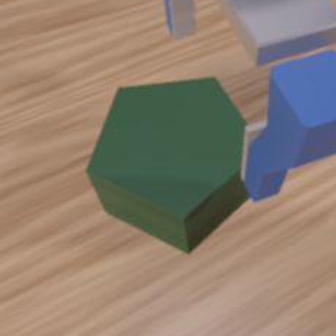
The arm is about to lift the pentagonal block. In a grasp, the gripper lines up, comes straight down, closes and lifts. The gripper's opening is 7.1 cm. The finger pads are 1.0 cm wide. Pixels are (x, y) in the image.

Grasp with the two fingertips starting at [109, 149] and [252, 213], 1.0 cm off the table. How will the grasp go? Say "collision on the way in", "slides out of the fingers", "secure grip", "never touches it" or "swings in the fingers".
secure grip
